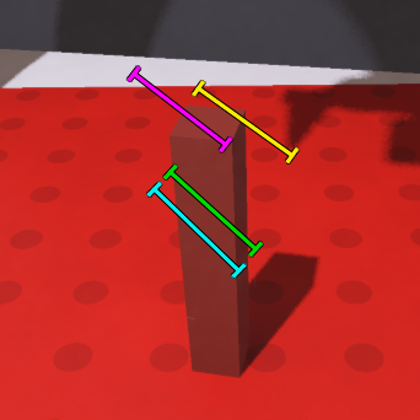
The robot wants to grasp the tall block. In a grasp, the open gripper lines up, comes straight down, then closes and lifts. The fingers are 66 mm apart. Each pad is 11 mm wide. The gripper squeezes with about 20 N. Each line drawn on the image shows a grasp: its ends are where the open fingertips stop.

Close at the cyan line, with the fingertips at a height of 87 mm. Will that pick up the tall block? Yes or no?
No
